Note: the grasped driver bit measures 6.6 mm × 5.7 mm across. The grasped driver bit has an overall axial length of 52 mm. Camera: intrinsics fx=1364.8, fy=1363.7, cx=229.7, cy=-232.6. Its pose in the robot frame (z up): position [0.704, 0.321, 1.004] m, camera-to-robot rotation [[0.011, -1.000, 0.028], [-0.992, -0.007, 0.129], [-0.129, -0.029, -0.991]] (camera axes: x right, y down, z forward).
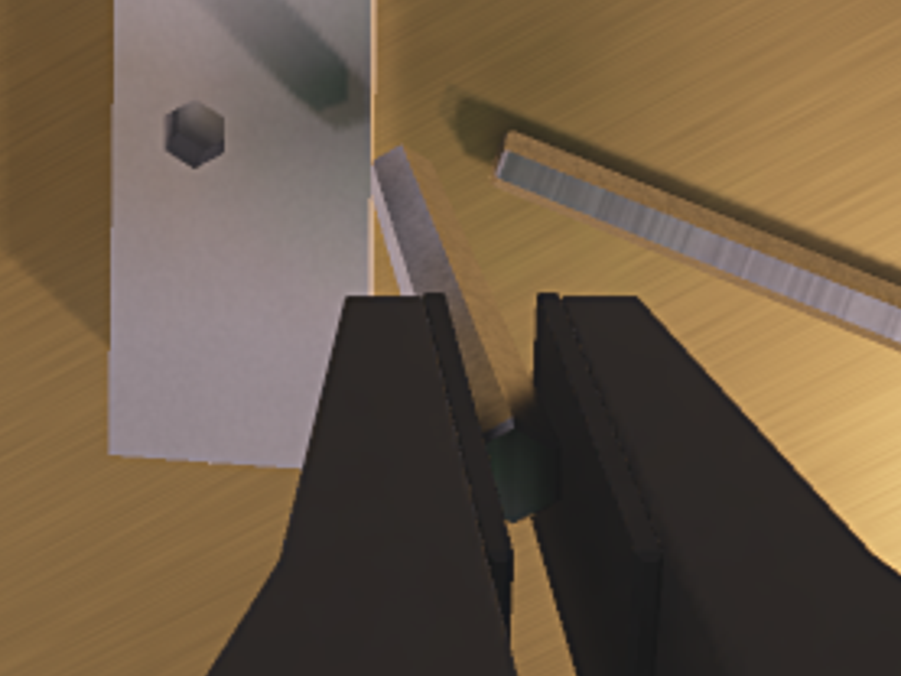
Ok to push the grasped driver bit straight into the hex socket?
No. Swing the grasped driver bit's tail end 7° left and 4° up in the image, pivoting on its tip. Shift the grasped driver bit 2.11 cm left and 0.18 cm up in the image. Then guide it straight in.
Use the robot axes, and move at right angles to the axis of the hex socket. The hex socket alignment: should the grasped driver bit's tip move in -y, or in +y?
+y
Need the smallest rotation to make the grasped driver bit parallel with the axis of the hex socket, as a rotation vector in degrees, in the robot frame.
[-7, 4, 0]
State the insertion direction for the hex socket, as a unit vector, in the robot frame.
[0.00, 0.00, -1.00]
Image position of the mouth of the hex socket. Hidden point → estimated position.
(194, 134)
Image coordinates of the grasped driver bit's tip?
(400, 176)
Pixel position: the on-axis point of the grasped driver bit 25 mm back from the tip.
(441, 284)
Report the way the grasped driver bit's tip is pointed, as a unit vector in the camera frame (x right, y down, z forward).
[0.00, -0.03, 1.00]
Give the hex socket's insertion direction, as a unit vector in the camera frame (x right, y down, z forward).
[0.13, 0.03, 0.99]
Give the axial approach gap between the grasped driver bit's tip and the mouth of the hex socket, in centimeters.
0.69
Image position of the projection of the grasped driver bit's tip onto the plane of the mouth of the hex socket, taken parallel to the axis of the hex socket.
(401, 158)
